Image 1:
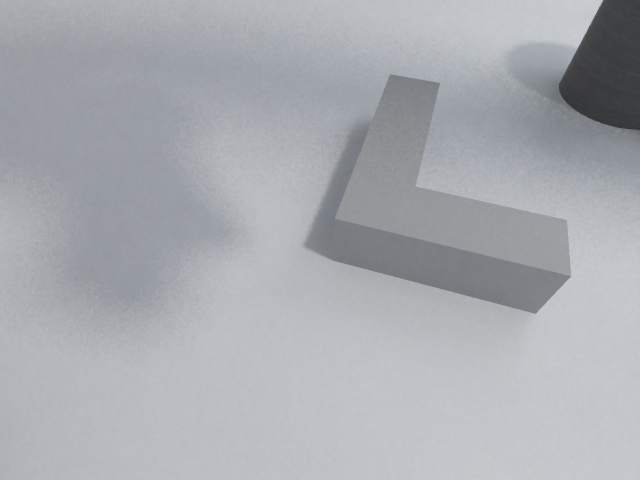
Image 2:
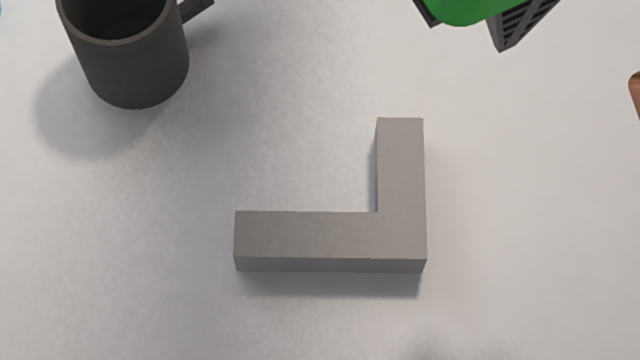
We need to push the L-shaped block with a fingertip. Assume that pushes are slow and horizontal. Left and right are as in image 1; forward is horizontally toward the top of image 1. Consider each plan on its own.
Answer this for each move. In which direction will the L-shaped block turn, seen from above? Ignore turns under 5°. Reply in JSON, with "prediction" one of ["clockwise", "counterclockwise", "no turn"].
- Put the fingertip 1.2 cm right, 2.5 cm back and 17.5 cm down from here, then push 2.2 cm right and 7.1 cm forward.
{"prediction": "counterclockwise"}
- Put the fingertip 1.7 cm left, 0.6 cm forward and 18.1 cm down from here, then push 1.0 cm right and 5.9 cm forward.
{"prediction": "no turn"}
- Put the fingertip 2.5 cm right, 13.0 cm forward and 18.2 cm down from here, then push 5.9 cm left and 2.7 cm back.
{"prediction": "counterclockwise"}
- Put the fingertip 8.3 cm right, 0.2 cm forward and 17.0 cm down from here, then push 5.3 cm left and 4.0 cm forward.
{"prediction": "no turn"}
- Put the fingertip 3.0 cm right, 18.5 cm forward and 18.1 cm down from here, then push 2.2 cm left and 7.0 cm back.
{"prediction": "no turn"}
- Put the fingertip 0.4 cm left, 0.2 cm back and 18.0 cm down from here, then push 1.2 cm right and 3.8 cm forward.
{"prediction": "counterclockwise"}
